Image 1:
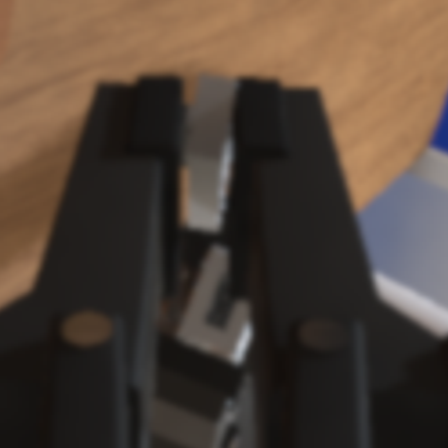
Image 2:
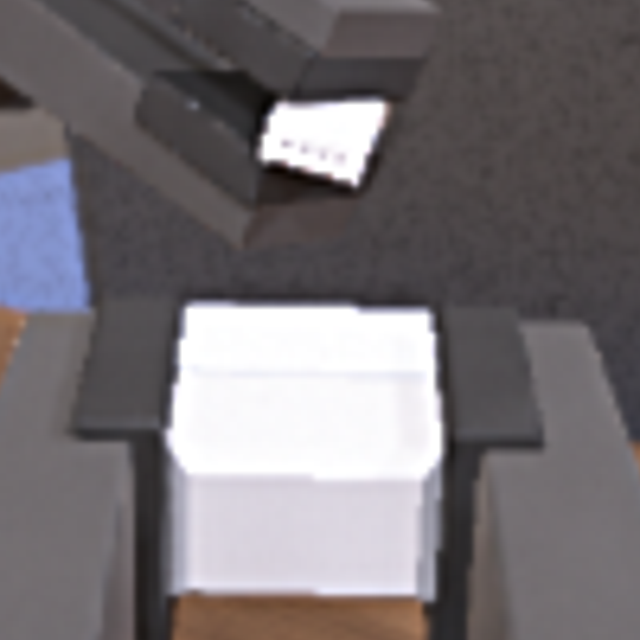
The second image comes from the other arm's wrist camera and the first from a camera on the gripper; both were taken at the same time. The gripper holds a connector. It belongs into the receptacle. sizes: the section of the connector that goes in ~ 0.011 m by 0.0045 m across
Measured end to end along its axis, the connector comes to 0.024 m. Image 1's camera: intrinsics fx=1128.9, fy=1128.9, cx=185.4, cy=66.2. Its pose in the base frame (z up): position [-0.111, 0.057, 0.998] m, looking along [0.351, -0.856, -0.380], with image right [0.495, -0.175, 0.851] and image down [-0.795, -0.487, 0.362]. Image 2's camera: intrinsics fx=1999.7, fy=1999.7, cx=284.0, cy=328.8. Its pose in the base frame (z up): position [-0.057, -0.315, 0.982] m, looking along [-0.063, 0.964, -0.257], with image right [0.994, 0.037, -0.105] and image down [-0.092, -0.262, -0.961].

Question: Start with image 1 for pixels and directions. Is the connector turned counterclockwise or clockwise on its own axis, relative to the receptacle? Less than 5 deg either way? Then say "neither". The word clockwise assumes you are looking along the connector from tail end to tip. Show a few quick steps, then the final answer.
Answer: Across its tip, its midline runs from (193, 193) to (223, 198)
Matched to the receptacle, that would run from (194, 190) to (222, 201)
So it's rolled about 13° counterclockwise
So: counterclockwise
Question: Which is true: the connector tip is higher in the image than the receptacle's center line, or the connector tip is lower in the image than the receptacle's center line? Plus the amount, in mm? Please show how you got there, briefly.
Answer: Tip at (208, 195), receptacle at (223, 300)
Gap along the axis ≈ 62.0 mm
Pushed straight in, it lands at (206, 291)
Its miss has a component of 9.5 px up in the image
Scale that way ≈ 5.0 px/mm
Offset = 9.5 / 5.0 = 1.9 mm
So: higher, 1.9 mm
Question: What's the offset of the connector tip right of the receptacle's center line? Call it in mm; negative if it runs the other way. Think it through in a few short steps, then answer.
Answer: Tip at (208, 195), receptacle at (223, 300)
Gap along the axis ≈ 62.0 mm
Pushed straight in, it lands at (206, 291)
Its miss has a component of 17.1 px left
Scale that way ≈ 5.03 px/mm
Offset = 17.1 / 5.03 = 3.4 mm
So: -3.4
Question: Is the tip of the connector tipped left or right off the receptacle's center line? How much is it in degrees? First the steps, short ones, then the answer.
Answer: Tip at (208, 195)
20 mm back along its center line: (210, 131)
If it were straight, that would be at (209, 149)
The difference has a component of 1.9 px right
At about 7.48 px/mm, that's 1.9 / 7.48 = 0.3 mm
Its tail end leans asin(0.3 / 20) = 1° that way, so its tip points left
So: left, 1 deg
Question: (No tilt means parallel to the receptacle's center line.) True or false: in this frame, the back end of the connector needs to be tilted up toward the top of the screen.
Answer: False
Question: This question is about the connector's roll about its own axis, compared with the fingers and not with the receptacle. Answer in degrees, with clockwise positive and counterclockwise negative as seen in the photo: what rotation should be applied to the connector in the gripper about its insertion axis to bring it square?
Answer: -7°
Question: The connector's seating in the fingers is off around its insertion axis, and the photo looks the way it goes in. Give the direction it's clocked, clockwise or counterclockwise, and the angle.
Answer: clockwise, 7°
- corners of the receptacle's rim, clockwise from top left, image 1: (222, 269), (245, 278), (224, 331), (201, 322)
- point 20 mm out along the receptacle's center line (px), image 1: (225, 276)
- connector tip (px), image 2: (313, 151)
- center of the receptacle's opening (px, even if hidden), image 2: (306, 378)
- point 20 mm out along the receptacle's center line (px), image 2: (307, 277)
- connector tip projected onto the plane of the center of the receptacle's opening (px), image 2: (310, 420)
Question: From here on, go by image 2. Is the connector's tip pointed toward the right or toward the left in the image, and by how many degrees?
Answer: Toward the left, 7°
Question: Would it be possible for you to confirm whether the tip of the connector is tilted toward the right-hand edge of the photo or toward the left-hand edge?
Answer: It is tilted toward the left-hand edge.
